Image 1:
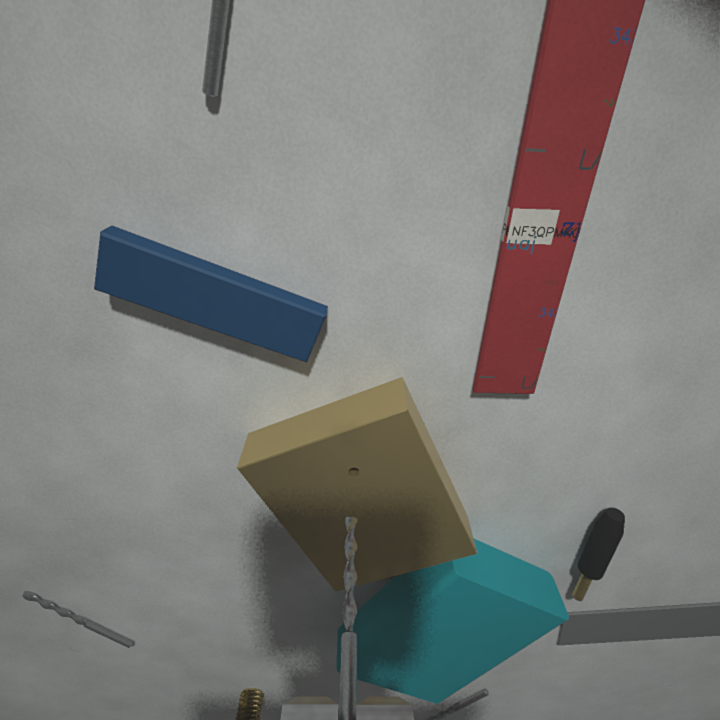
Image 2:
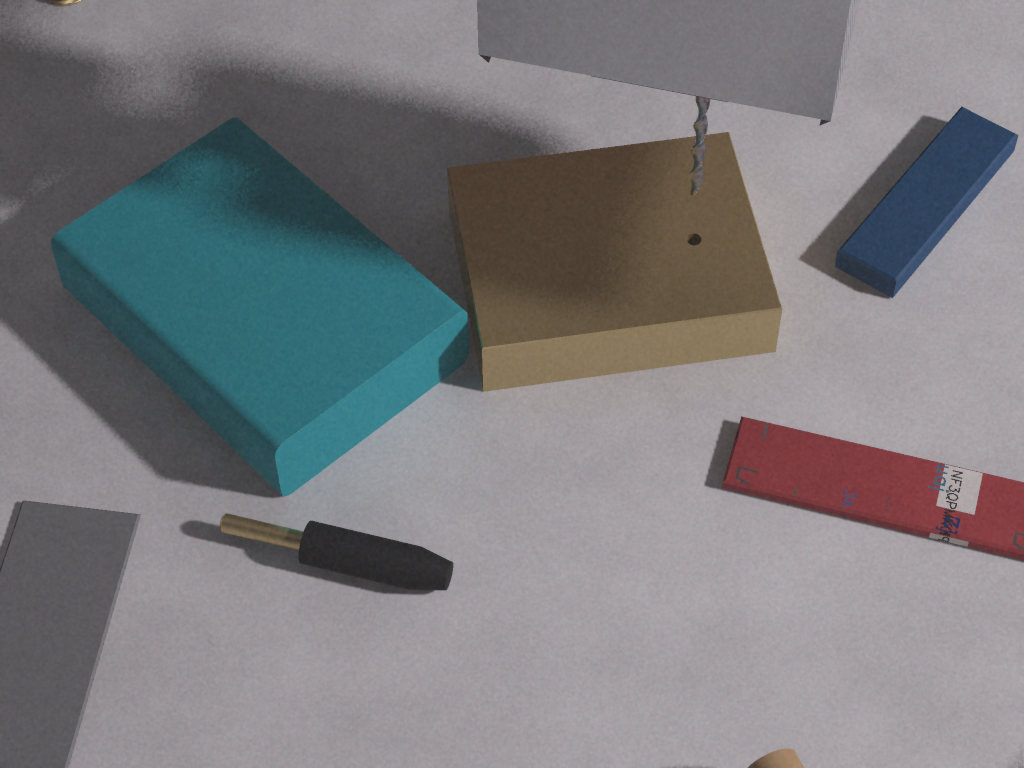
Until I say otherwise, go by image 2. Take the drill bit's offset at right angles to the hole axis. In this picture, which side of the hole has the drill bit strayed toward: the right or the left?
It has strayed toward the left.
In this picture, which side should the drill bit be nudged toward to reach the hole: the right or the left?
It should be nudged toward the right.
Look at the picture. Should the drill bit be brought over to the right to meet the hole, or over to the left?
right
